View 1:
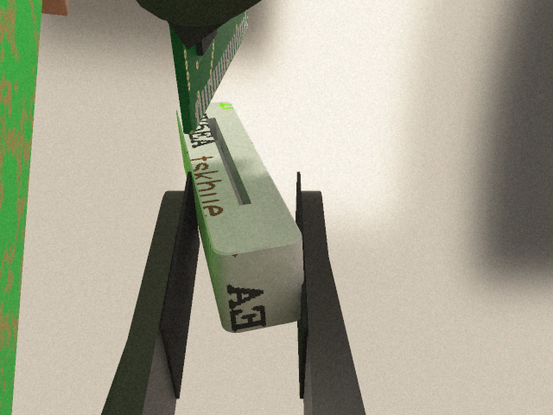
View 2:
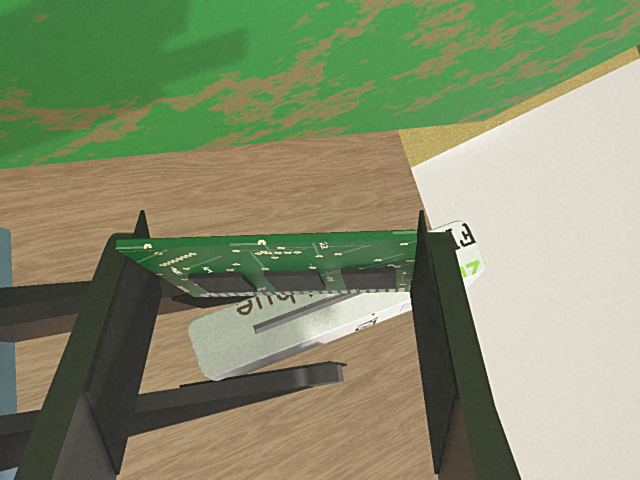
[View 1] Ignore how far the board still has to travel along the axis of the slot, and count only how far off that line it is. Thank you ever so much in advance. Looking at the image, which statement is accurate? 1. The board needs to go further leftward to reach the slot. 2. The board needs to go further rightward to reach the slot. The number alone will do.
1

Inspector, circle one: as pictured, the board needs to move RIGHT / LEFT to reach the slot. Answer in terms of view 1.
Left

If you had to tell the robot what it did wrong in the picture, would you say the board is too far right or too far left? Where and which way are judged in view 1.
I'd say it's too far right.

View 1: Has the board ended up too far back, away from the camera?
No

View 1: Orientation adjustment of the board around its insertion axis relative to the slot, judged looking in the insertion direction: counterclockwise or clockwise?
counterclockwise

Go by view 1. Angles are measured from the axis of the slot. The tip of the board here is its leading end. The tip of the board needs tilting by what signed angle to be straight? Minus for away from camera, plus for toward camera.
+7°

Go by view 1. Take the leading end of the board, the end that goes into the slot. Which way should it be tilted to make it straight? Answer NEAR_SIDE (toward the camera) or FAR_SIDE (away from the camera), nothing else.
NEAR_SIDE

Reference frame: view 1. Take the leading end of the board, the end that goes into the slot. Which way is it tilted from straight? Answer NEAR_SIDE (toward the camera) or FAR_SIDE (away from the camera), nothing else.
FAR_SIDE
